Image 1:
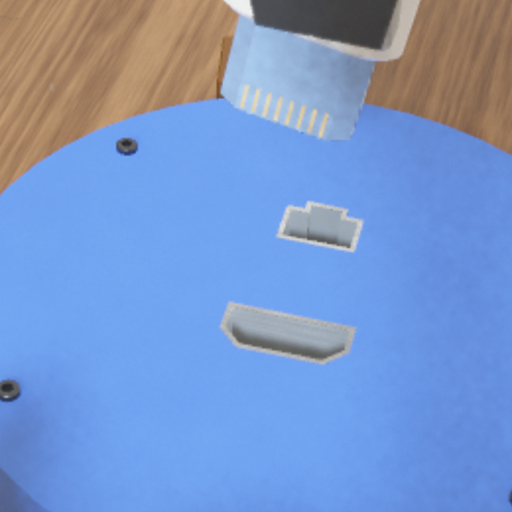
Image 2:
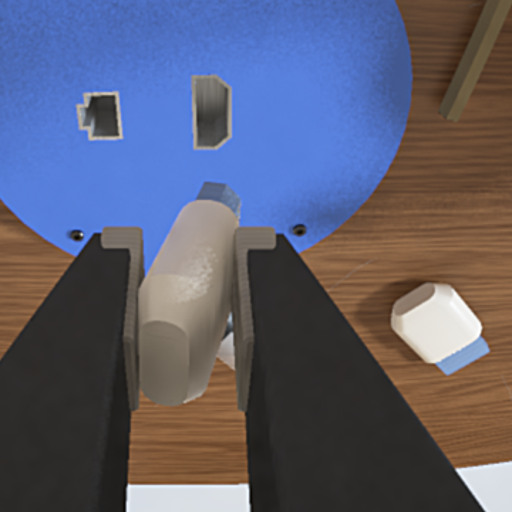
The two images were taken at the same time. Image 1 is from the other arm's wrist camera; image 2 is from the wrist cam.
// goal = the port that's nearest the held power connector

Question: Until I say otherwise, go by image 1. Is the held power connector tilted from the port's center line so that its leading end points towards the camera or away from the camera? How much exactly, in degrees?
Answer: Towards, 12°

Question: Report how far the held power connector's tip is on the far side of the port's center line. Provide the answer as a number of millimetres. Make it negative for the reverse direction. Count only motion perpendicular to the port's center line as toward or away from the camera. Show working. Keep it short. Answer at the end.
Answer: Image 1: leading end at [285, 115], port at [285, 335]
Image 2: leading end at [221, 225], port at [212, 113]
Let g be the gap along the axis, d the offset away from image 1's camera, and s the offset to the right in image 1
s ≈ -2.5 mm
In image 1 it looks 30.9 mm out along the axis: 0.72 g + 0.7 d + 0.01 s = 30.9
In image 2 it looks 0.6 mm across the axis (right is positive): -0.99 d - 0.14 s = 0.6
Solving: g = 43.2 mm, d = -0.3 mm
Final answer: -0.3

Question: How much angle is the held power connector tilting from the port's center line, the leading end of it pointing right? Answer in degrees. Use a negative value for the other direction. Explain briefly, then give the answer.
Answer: Leading end at [285, 115]
10 mm back along its center line: [304, 49]
If it were straight, that would be at [289, 54]
The difference has a component of 14.2 px right
At about 7.28 px/mm, that's 14.2 / 7.28 = 2.0 mm
Its tail end leans asin(2.0 / 10) = 12° that way, so its leading end points left
Final answer: -12

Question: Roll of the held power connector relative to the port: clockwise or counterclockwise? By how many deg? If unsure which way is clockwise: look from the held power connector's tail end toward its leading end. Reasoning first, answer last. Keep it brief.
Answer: Across its leading end, its midline runs from [221, 92] to [350, 139]
Matched to the port, that would run from [220, 93] to [350, 138]
So it's rolled about 2° clockwise
Final answer: Clockwise, 2°

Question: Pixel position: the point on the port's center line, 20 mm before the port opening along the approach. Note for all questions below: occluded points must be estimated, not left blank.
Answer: [293, 242]

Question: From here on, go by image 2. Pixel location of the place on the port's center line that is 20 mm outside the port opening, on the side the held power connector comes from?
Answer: [214, 154]

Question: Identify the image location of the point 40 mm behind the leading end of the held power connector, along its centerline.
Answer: [172, 345]

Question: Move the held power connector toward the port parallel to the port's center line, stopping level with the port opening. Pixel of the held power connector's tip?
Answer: [214, 121]

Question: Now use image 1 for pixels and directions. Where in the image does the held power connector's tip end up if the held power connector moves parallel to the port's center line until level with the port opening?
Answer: [270, 335]

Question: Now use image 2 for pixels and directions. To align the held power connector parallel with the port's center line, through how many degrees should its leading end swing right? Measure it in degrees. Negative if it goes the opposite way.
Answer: -13

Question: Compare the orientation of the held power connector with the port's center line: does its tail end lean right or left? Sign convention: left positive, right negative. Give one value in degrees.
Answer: 13
